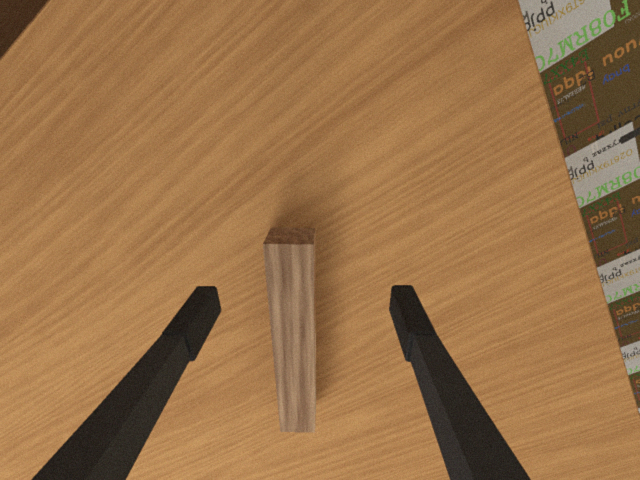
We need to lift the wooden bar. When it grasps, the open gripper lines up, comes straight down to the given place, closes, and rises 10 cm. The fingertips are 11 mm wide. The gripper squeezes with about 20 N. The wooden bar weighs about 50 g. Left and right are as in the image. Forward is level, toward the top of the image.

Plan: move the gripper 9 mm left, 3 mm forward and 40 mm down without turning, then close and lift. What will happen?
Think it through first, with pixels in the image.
Open fingertips: (229, 251) and (359, 250)
Their height above the table: 8 mm
Way in: clear.
The fingers overlap it by 14 mm from their tips.
Width at the pads: 25 mm
Once gripped, the pads press on it head-on.
Weight: about 50 g
Center of mass: (295, 342), 65 mm horizontally from the middle of where it's gripped
The pads can hold that.
Answer: It's held firmly, and lifts cleanly.
